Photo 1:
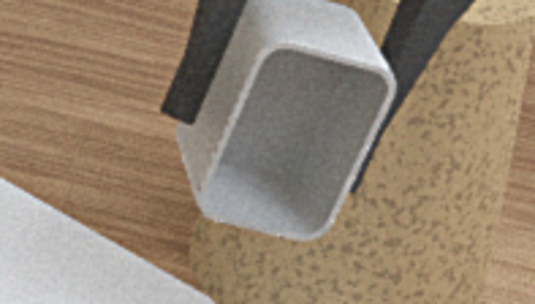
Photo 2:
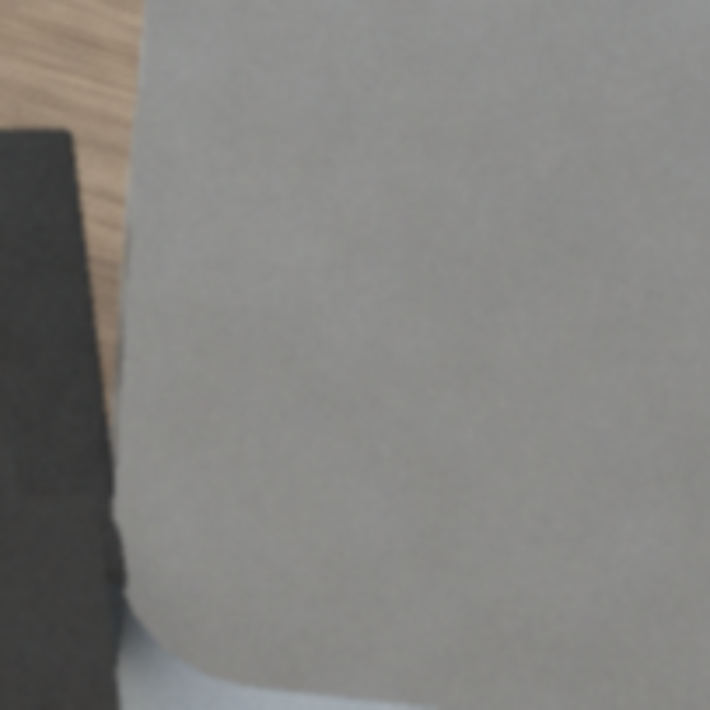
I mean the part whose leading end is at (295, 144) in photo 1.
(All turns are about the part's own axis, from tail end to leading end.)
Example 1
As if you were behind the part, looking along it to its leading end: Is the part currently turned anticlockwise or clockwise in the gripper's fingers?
Clockwise
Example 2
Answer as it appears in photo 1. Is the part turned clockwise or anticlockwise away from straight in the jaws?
Anticlockwise
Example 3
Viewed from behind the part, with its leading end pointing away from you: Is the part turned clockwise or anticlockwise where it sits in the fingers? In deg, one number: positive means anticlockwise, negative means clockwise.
-7
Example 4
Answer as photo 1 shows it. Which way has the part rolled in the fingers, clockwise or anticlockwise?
Anticlockwise
